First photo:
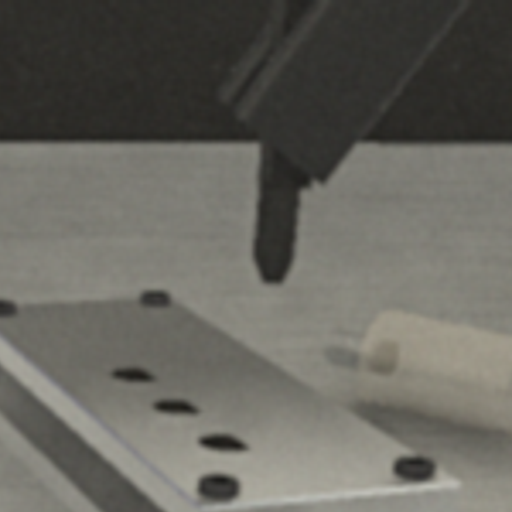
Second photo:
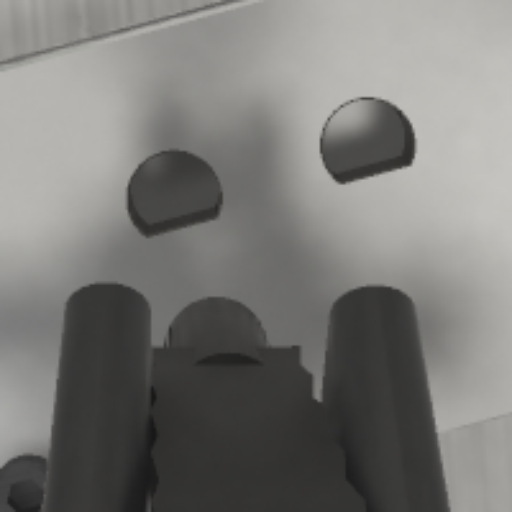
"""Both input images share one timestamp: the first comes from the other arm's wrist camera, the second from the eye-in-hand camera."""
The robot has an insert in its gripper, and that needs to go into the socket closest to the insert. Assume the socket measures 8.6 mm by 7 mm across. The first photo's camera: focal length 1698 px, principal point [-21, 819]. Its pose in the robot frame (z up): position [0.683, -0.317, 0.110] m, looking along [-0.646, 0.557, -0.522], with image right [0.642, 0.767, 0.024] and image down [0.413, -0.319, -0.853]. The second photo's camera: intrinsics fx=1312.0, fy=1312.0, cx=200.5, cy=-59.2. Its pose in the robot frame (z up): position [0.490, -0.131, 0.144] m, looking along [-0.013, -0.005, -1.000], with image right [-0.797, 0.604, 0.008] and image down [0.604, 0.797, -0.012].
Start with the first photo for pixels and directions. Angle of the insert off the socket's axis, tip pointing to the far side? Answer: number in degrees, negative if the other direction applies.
-2
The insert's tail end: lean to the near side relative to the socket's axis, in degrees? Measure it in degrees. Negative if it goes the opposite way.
-2
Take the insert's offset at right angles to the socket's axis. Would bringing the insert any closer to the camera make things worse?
No
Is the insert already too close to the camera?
No
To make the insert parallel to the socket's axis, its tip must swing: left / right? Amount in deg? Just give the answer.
1° left
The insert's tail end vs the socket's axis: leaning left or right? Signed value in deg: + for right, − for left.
-1
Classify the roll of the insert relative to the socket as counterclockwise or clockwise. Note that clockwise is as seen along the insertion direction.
Clockwise
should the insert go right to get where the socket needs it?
no
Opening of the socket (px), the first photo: [225, 442]
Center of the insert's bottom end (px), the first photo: [273, 283]
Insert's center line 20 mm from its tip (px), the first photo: [287, 147]
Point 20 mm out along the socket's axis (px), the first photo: [238, 318]
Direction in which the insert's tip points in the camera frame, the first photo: [-0.01, 0.87, 0.49]
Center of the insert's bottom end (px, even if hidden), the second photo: [213, 334]
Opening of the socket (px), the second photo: [174, 198]
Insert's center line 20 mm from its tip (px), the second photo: [230, 426]
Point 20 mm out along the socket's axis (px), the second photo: [171, 244]
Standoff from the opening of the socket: 24.7 mm
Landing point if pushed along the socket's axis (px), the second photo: [208, 259]
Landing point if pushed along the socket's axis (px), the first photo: [256, 436]
